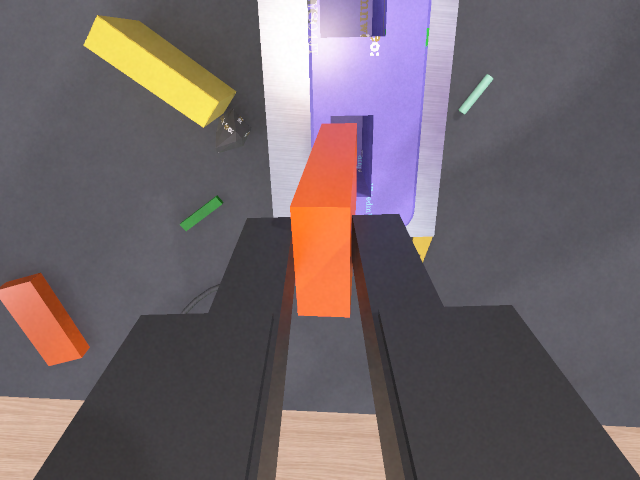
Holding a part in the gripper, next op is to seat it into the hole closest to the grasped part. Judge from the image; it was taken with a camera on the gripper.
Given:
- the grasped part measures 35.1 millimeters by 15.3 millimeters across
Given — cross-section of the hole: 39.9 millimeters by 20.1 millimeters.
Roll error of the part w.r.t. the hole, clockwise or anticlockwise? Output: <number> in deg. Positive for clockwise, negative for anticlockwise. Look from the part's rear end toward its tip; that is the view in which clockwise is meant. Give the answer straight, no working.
-1

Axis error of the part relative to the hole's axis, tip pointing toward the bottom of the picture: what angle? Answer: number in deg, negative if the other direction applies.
-4

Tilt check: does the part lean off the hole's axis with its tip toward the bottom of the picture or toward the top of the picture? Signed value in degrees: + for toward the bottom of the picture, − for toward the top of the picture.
-4

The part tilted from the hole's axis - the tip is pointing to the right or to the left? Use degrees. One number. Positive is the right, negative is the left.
6

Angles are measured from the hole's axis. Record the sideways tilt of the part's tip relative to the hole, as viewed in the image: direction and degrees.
Right, 6°

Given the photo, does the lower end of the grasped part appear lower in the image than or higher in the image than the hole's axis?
higher

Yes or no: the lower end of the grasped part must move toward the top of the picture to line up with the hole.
no

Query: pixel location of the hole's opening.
(351, 158)

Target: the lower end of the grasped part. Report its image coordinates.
(339, 162)

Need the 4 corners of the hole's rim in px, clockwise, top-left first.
(330, 116), (373, 115), (370, 196), (331, 197)

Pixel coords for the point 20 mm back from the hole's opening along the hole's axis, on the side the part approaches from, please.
(354, 169)

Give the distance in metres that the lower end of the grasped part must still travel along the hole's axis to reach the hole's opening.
Hard to tell when looking along the axis: about 0.0000 to 0.0190 m. A side view would settle it.

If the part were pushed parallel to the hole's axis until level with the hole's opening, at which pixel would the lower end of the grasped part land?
(338, 155)

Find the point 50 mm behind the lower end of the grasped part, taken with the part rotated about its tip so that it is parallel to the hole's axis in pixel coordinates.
(346, 199)
